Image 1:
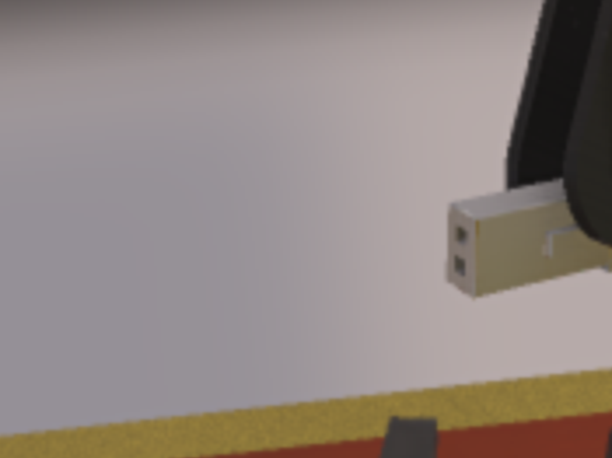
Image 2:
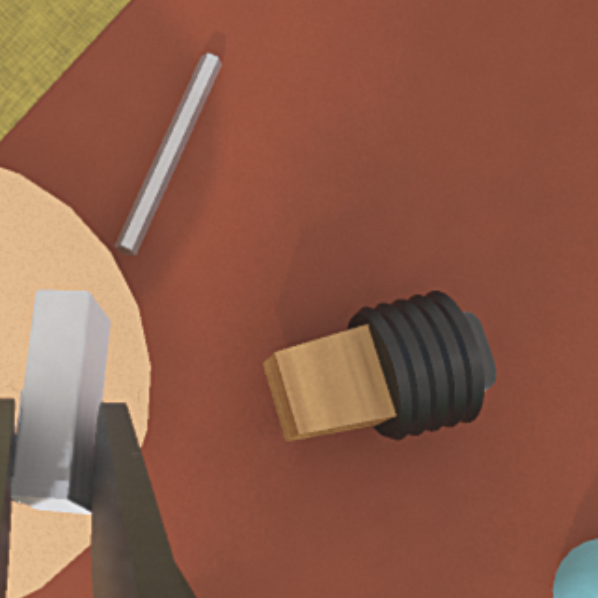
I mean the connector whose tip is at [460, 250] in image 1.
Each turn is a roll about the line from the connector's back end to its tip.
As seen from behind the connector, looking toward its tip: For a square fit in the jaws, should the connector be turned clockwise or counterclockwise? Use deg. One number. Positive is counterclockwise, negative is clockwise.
-17
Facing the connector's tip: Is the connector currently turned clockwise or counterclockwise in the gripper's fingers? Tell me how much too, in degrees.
Clockwise, 17°
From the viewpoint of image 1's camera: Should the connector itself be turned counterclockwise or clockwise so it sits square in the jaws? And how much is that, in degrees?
Counterclockwise, 17°
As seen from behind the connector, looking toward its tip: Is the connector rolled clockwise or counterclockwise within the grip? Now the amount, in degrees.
Counterclockwise, 17°
